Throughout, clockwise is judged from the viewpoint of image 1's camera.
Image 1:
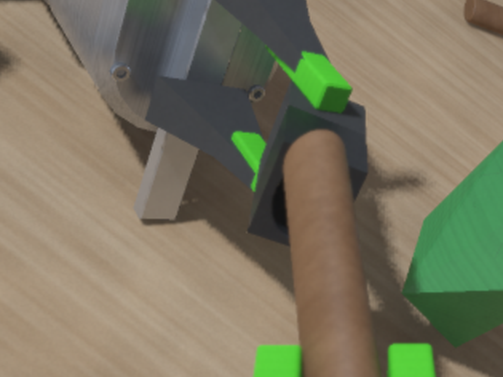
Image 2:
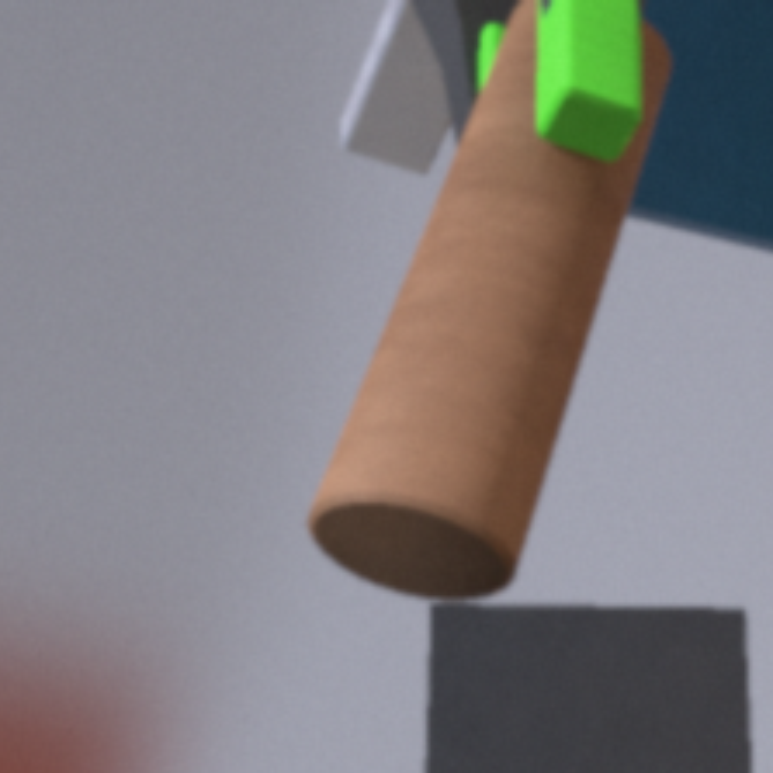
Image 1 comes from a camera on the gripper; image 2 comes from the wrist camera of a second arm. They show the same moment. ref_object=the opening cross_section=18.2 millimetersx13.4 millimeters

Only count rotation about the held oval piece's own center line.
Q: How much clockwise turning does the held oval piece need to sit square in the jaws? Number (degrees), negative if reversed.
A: -19
